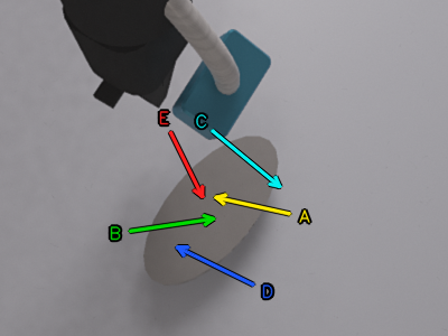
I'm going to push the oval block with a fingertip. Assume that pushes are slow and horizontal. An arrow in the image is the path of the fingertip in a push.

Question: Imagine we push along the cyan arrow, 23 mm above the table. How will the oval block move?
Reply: It slides, and turns clockwise by about 40° (seen from above).
